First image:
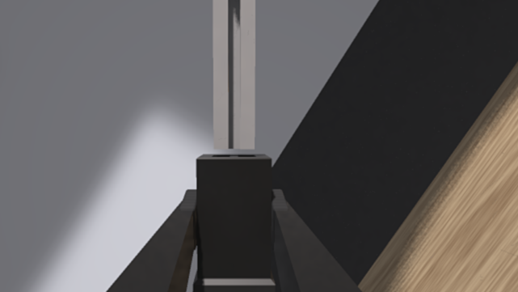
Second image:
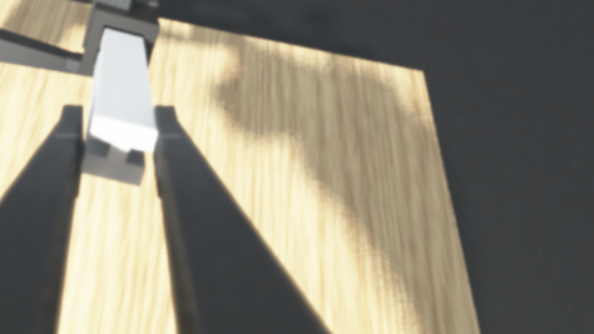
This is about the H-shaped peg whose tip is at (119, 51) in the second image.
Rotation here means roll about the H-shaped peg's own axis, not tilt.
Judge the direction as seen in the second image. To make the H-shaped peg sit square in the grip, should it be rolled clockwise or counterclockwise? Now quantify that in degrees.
counterclockwise, 14°
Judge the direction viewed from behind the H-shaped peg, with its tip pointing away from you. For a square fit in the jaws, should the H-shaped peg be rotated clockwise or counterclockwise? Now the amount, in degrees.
counterclockwise, 14°
